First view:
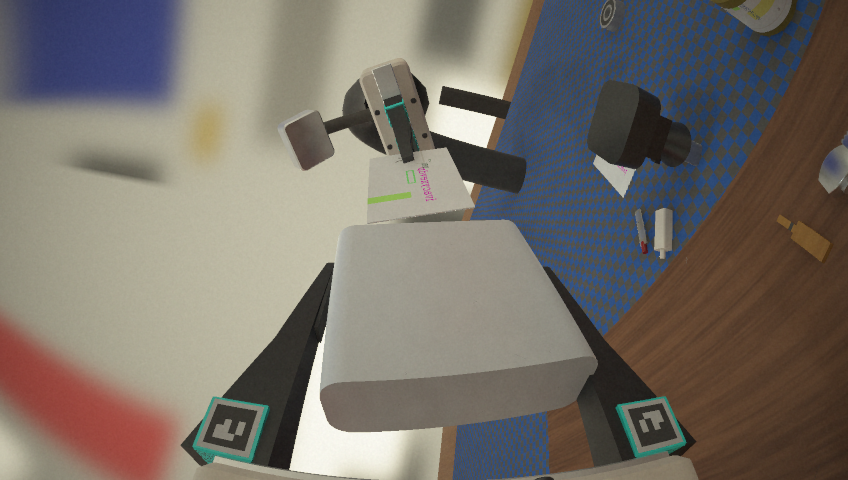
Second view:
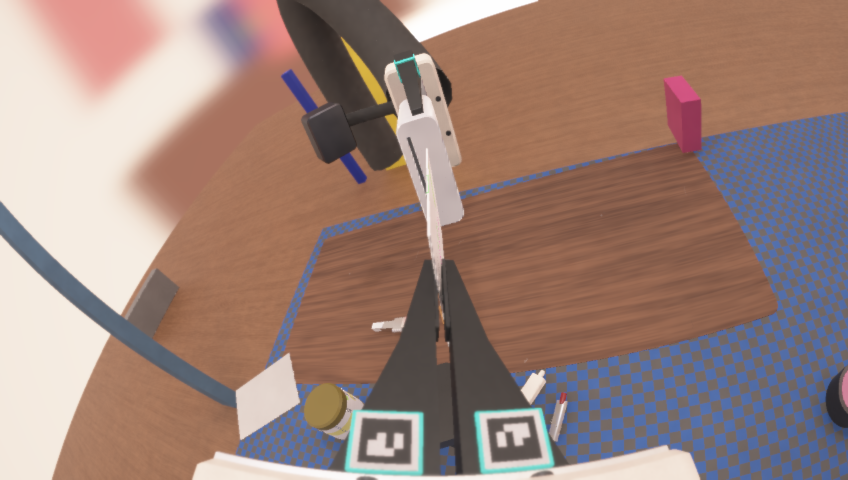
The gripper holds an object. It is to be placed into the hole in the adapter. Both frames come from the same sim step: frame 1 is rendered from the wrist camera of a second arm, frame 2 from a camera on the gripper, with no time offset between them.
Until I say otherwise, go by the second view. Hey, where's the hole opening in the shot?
(422, 178)
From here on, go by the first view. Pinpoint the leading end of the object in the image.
(421, 215)
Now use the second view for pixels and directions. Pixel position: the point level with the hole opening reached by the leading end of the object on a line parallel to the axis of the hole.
(431, 174)
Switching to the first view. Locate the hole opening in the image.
(430, 234)
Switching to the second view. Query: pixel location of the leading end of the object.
(434, 193)
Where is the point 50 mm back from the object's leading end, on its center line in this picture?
(437, 243)
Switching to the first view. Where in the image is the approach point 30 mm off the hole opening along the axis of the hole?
(422, 202)
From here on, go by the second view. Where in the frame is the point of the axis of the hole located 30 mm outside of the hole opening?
(423, 198)
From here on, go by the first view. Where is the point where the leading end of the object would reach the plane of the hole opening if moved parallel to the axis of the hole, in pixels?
(428, 247)
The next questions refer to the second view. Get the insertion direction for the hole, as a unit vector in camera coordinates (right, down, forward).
[-0.04, -0.53, 0.85]
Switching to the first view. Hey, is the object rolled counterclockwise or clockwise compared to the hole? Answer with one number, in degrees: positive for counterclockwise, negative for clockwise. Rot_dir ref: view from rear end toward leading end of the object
-7.7
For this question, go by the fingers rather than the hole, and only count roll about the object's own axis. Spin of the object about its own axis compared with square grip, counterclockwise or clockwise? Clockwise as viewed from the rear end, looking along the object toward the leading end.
Counterclockwise
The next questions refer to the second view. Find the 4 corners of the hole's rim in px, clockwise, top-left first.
(406, 138), (410, 137), (436, 214), (432, 215)
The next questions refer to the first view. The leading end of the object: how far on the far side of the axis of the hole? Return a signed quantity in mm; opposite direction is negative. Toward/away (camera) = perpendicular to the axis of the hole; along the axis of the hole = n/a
6.0
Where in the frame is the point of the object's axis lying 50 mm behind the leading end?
(412, 174)
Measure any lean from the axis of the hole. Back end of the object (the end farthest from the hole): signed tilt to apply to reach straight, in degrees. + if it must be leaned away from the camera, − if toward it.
2.1°
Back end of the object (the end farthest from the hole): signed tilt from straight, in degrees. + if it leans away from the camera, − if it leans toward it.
-2.1°
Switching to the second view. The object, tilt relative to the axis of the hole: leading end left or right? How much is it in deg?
Right, 2.1°
